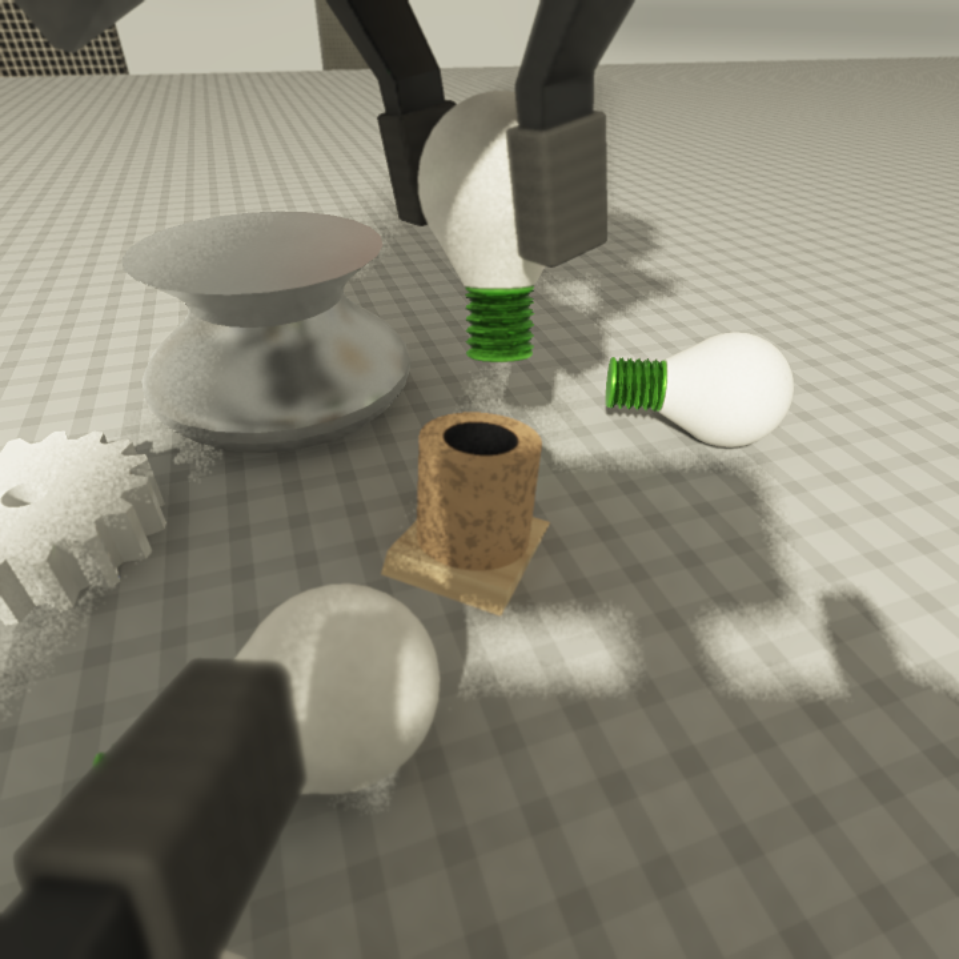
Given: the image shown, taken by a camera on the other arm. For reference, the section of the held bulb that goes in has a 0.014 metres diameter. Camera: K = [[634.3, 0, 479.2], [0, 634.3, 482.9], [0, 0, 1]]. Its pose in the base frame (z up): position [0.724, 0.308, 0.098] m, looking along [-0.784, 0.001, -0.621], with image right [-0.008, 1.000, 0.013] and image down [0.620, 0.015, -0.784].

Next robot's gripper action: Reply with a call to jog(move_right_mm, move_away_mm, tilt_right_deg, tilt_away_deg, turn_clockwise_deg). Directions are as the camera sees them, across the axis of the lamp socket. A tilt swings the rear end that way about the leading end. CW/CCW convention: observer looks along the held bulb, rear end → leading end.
jog(-2.4, -10.0, 5, -8, 0)
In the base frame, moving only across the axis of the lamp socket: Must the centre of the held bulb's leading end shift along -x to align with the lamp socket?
no
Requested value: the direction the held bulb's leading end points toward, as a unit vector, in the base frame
[0.27, 0.03, -0.96]
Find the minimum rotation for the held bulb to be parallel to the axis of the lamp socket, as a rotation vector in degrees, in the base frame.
[-5, 8, -1]
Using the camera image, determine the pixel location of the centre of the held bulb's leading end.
[499, 355]
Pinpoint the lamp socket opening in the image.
[480, 437]
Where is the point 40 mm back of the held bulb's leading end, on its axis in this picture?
[498, 133]
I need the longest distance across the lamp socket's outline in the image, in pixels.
76 px
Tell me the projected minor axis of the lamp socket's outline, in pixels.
34 px
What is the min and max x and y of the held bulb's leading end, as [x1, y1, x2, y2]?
[467, 349, 532, 362]
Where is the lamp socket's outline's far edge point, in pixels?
[482, 421]
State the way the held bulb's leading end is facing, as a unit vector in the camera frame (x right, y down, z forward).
[0.02, 0.92, 0.39]
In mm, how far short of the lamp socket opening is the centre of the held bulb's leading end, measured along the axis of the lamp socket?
14.0 mm
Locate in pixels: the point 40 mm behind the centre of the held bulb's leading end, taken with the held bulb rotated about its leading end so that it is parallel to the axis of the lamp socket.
[520, 132]
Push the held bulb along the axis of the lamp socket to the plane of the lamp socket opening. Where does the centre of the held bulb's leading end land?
[494, 418]
